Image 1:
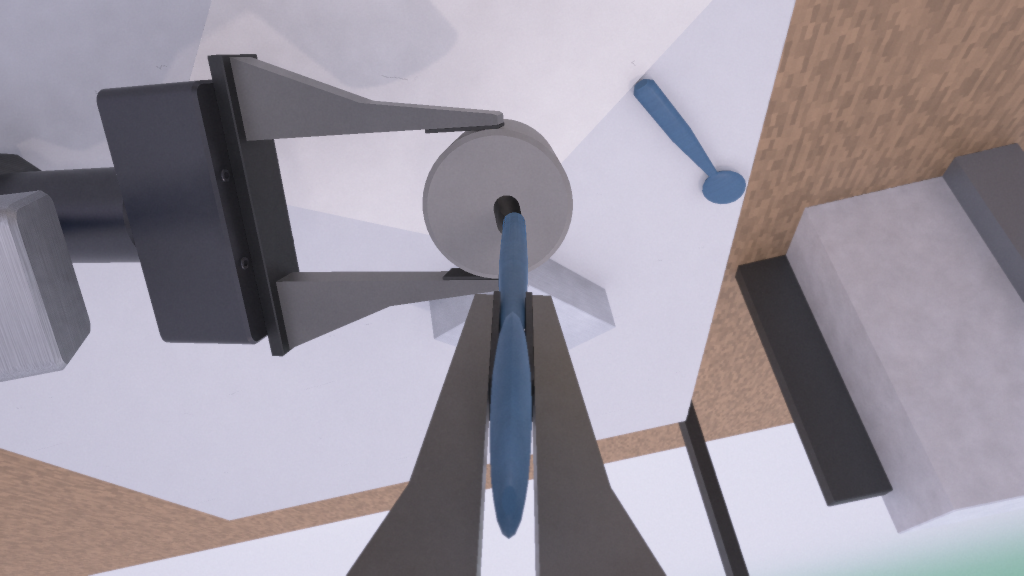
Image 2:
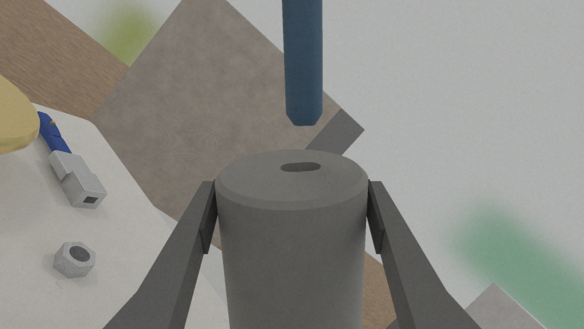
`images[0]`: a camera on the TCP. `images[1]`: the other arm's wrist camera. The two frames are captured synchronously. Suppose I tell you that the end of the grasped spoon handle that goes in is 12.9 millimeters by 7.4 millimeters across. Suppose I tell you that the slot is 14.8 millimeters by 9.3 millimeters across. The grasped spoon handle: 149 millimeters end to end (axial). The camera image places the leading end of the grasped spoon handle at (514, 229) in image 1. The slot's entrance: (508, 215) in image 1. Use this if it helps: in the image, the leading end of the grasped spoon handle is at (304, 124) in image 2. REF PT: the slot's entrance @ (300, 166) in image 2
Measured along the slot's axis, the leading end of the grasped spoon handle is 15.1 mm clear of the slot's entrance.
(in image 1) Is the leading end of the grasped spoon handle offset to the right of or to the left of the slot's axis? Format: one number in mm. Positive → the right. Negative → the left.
2

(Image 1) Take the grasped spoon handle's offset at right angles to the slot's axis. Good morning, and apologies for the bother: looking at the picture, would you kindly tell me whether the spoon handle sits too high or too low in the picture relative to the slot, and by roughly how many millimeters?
Too low, by 2 mm

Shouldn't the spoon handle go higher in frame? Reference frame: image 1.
Yes

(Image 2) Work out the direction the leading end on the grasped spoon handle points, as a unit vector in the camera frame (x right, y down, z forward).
[0.03, 0.94, 0.34]

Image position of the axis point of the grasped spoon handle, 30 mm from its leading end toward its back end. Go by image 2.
(302, 34)

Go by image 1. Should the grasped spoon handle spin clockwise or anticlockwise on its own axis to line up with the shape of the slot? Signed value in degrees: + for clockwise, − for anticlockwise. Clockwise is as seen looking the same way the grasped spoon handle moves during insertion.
-12

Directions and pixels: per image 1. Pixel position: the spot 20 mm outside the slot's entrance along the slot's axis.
(507, 227)

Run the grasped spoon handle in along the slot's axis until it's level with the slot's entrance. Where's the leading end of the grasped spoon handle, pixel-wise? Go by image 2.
(305, 164)

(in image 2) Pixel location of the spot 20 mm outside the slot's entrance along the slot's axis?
(299, 112)

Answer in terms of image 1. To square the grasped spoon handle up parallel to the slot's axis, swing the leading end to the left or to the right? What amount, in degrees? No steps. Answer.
0 deg

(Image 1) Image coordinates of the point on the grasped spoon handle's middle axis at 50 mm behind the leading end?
(513, 269)

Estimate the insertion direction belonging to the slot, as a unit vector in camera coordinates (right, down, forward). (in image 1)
[0.00, -0.30, 0.95]

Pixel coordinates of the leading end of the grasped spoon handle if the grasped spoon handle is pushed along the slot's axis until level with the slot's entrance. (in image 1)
(514, 220)

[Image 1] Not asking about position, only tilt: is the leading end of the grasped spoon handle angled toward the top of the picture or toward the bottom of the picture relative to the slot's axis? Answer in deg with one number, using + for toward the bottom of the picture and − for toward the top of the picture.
0
